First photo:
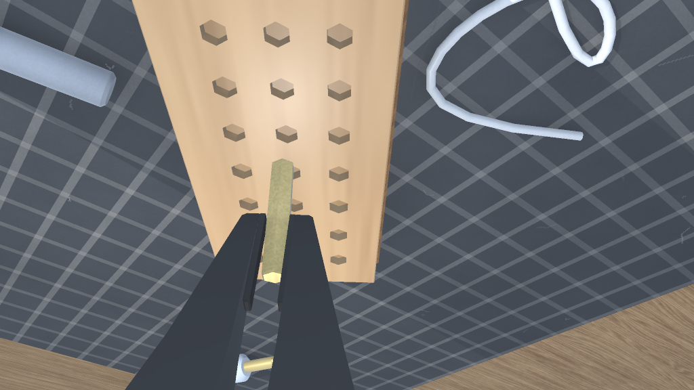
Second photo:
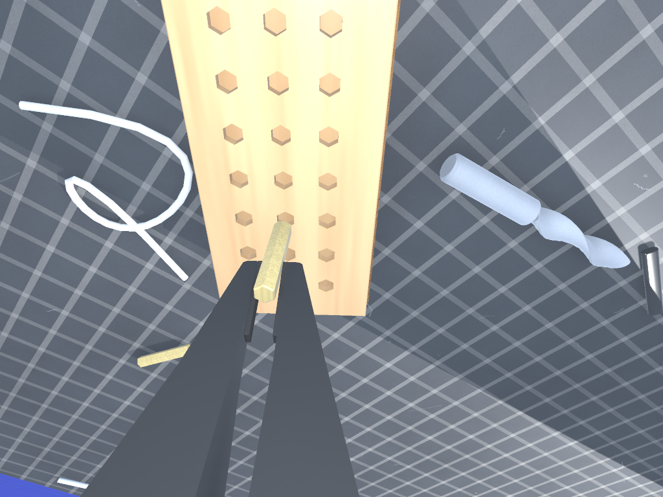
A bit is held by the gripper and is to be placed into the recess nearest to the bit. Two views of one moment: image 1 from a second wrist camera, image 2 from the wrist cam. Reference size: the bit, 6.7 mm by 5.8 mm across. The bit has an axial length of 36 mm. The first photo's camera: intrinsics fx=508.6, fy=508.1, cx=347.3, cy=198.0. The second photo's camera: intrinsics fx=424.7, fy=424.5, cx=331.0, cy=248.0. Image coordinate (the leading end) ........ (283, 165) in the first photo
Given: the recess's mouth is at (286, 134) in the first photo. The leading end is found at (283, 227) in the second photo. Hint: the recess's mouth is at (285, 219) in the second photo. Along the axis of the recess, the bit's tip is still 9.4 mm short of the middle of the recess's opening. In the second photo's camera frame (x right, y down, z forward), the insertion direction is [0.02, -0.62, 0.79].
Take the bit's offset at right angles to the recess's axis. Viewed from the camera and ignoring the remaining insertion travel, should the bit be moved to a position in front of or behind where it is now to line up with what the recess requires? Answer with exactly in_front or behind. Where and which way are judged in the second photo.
behind
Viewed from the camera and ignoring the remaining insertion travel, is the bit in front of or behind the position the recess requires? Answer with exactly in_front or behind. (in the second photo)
in_front
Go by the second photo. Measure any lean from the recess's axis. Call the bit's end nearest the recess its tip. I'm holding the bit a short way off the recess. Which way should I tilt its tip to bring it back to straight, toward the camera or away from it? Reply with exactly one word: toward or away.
toward
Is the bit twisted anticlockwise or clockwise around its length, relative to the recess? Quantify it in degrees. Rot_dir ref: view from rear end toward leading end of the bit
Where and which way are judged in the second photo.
0°
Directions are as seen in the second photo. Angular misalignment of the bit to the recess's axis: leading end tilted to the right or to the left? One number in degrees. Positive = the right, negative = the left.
3
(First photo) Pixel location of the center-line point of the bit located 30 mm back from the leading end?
(275, 257)
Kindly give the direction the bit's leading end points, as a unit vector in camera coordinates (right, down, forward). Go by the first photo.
[-0.01, -0.81, 0.59]
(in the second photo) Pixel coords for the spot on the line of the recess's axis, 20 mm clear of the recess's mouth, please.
(279, 253)
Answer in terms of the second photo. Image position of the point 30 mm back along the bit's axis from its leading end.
(267, 282)
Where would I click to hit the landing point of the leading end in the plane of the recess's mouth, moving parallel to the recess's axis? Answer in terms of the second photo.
(285, 212)
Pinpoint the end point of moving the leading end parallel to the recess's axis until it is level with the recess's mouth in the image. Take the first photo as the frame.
(286, 142)
